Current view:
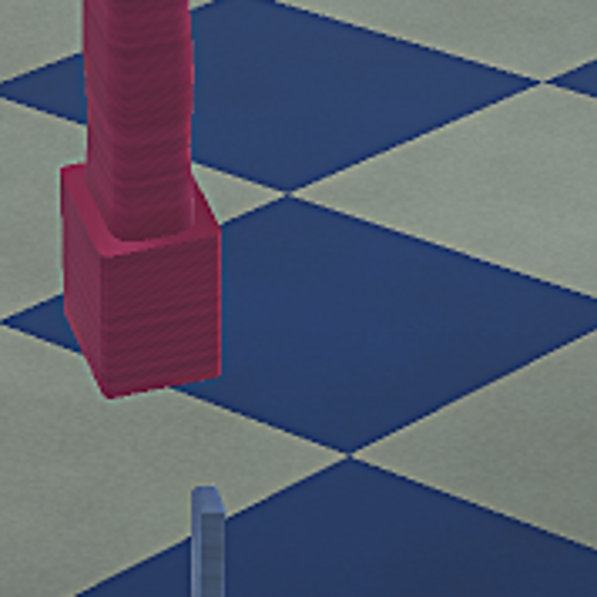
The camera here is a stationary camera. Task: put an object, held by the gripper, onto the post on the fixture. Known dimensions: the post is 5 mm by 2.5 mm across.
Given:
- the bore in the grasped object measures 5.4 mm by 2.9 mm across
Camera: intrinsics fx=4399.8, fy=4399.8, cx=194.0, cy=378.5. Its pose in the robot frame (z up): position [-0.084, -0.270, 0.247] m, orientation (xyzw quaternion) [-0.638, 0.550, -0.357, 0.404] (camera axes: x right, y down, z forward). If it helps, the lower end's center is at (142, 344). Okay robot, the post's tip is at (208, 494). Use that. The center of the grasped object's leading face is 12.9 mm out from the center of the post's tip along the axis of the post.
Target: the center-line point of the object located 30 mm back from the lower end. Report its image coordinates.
(137, 75)

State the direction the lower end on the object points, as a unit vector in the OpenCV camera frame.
[0.01, 0.77, 0.64]

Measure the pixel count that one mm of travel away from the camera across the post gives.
4.9

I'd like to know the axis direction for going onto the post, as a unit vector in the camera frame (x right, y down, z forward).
[-0.01, 0.91, 0.42]

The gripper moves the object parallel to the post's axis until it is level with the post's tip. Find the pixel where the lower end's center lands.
(141, 471)

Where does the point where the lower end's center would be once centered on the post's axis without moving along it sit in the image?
(210, 366)

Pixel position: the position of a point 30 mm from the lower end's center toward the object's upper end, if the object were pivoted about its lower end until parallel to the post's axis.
(144, 33)

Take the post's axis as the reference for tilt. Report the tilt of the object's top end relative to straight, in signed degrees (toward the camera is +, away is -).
+15°

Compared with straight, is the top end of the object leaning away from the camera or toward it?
Toward

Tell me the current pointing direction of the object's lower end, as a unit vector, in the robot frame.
[0.26, 0.02, -0.97]

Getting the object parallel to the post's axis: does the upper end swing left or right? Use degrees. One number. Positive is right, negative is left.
1

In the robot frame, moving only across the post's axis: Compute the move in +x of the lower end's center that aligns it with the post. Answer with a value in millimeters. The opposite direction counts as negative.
-3.7

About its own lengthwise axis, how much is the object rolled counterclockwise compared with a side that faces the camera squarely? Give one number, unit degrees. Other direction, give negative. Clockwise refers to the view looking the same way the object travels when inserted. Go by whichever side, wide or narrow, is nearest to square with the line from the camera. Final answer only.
16

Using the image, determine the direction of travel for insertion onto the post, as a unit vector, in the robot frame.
[0.00, 0.00, -1.00]

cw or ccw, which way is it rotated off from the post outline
ccw

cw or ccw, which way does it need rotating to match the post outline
cw

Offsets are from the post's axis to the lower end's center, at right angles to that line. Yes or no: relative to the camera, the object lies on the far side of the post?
Yes

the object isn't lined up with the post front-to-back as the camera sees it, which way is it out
back, away from the camera

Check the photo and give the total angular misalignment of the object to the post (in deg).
15°
